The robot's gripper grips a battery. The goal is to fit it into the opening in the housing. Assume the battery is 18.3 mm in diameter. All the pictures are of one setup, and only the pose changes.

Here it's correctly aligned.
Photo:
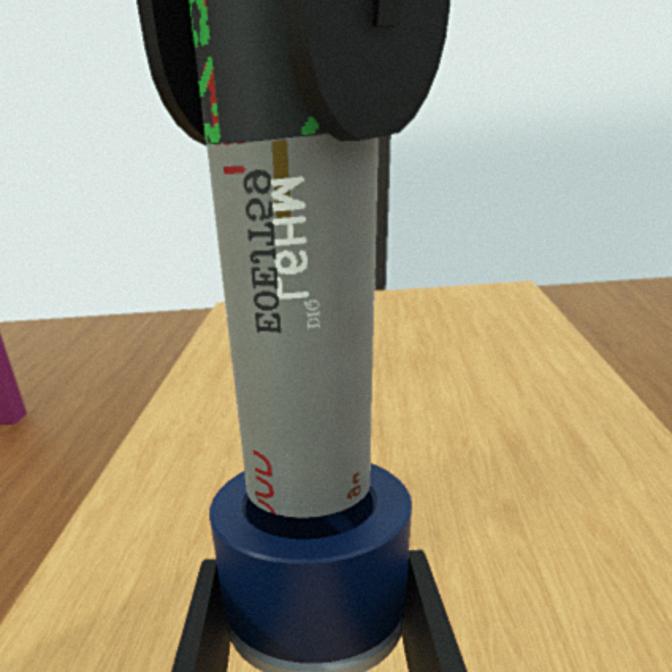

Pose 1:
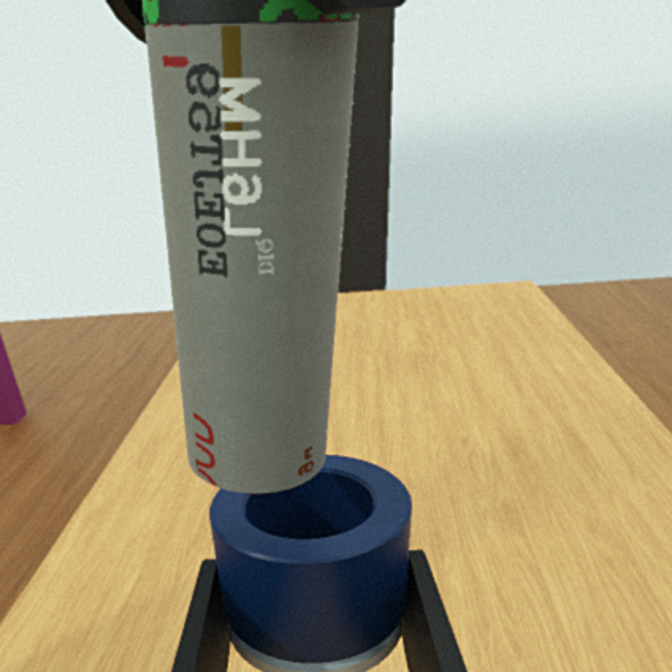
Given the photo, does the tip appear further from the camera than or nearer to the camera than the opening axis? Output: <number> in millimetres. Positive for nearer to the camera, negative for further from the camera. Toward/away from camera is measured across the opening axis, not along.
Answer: 6.2
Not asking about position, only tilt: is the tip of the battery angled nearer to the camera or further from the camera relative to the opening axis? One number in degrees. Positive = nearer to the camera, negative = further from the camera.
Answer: -5
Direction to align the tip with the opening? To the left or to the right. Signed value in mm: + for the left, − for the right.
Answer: -6.9
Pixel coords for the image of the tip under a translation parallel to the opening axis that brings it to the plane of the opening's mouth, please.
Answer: x=263, y=526
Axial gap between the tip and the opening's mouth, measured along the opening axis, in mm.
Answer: 11.4 mm

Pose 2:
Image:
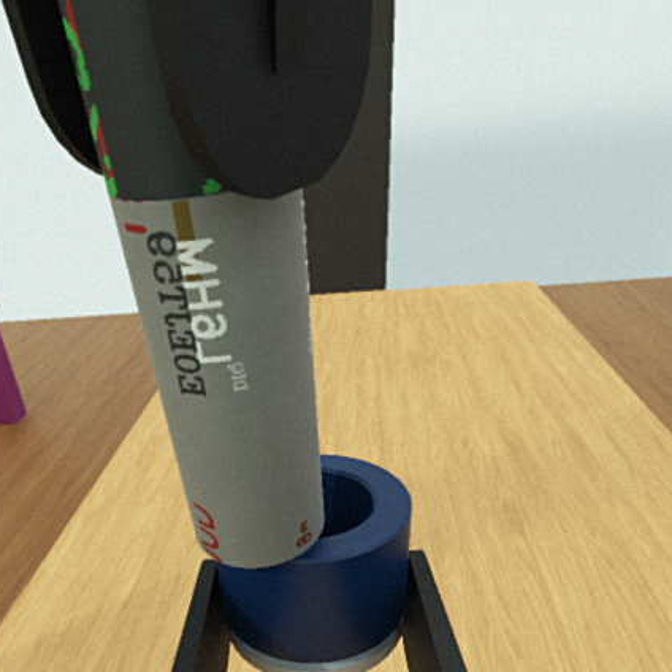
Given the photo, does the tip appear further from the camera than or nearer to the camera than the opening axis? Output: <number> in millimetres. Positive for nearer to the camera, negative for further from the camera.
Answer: 7.3
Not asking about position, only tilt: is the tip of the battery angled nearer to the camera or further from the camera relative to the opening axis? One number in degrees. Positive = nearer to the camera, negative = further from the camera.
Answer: -6
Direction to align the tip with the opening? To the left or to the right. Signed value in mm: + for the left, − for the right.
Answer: -7.4
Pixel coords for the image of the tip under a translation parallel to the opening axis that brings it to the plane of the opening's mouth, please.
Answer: x=260, y=531
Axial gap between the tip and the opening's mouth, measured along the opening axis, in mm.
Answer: 1.1 mm

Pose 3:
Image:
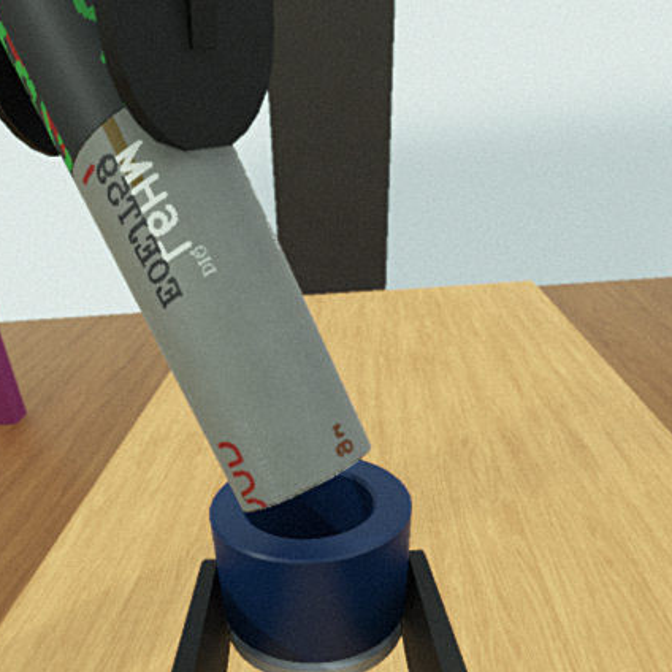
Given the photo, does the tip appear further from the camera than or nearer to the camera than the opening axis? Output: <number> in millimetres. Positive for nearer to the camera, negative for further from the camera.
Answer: 10.2
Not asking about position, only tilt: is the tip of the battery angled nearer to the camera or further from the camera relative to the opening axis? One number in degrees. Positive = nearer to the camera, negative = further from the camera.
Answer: 22
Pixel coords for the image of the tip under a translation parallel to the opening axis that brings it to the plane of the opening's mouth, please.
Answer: x=309, y=539
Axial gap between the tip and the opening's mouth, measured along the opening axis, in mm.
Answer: 9.3 mm

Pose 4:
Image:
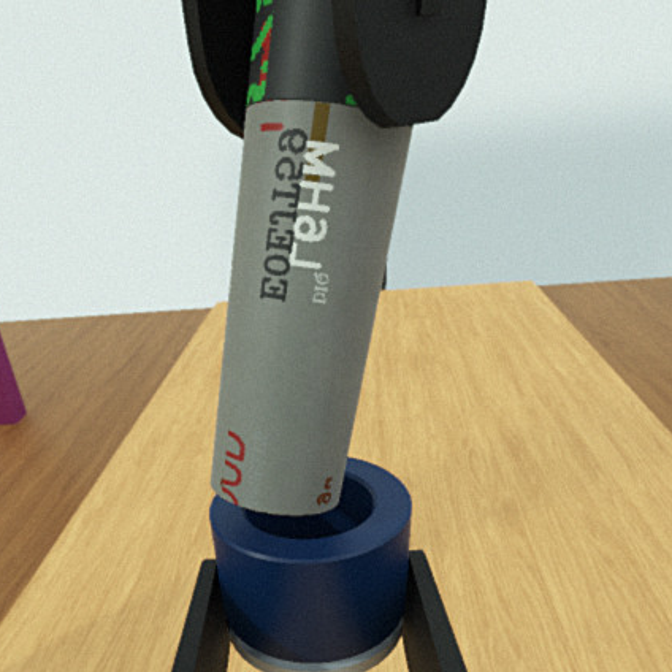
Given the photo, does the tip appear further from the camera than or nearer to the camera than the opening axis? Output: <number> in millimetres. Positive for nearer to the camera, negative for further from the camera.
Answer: 4.7
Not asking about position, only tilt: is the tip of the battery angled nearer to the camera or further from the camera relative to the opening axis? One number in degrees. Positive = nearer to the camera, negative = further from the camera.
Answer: 11
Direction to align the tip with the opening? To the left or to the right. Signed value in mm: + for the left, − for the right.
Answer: -4.9
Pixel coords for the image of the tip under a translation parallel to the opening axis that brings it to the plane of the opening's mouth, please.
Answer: x=276, y=519
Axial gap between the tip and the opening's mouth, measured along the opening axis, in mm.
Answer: 4.7 mm

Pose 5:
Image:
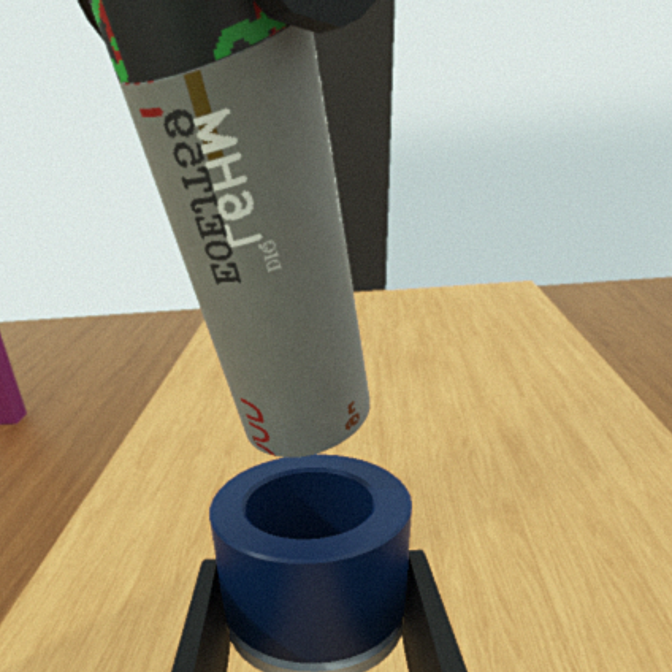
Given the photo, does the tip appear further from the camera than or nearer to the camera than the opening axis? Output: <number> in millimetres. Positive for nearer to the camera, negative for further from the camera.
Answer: -3.2
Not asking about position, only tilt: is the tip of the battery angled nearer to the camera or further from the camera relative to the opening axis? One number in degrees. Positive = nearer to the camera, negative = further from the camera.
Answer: -13
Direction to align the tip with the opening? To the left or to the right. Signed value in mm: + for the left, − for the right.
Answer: 0.3
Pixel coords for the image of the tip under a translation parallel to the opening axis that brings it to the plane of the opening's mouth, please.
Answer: x=309, y=489
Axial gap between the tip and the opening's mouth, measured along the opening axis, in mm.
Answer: 12.3 mm

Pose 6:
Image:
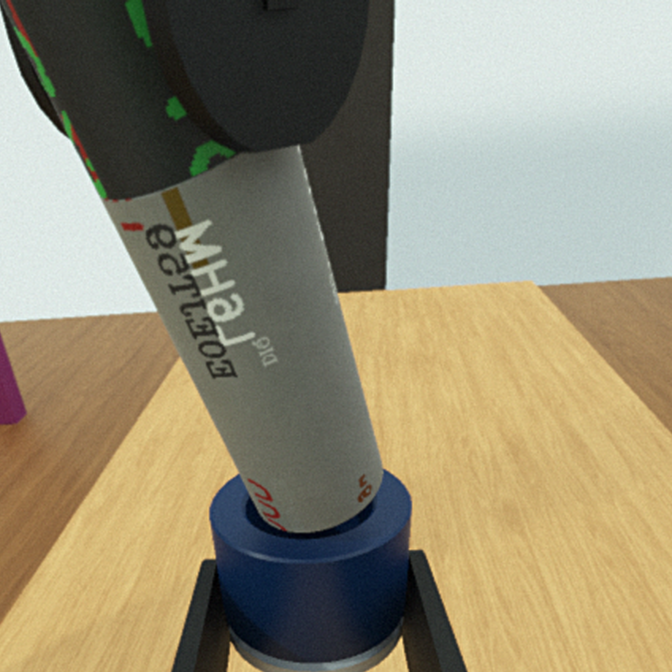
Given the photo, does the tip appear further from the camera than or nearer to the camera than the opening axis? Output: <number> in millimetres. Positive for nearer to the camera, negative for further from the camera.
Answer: 4.9
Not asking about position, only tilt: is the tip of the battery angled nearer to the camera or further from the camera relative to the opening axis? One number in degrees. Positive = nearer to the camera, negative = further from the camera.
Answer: -13
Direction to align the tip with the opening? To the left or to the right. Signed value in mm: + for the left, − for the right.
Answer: 1.5
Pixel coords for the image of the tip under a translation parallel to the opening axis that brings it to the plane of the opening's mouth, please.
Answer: x=319, y=517
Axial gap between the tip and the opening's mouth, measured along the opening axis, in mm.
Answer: 5.6 mm

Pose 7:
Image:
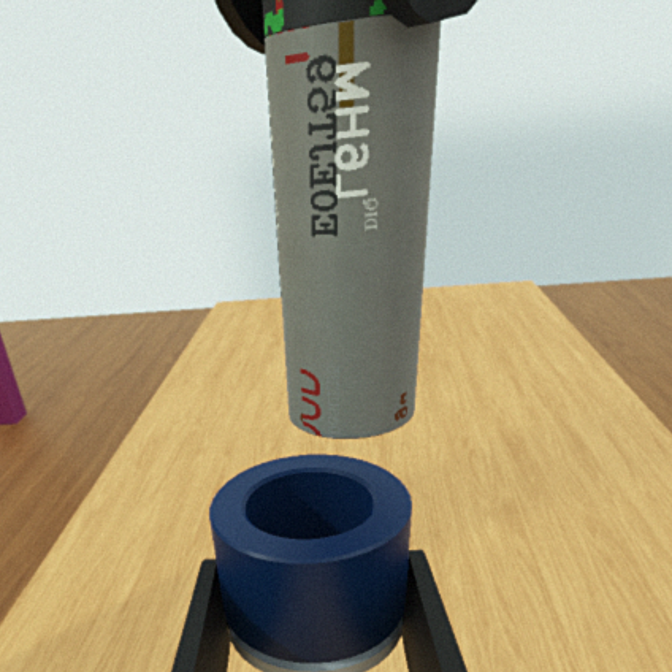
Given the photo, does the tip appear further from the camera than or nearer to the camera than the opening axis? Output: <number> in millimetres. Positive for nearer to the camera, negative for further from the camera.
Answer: -6.5
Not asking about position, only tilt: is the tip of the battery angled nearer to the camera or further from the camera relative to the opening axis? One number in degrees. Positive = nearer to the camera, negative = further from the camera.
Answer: 0
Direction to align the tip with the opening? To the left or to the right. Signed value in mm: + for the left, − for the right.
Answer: 6.6
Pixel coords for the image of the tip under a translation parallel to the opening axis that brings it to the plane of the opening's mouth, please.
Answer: x=350, y=477
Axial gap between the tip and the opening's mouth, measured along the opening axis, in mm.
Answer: 10.8 mm
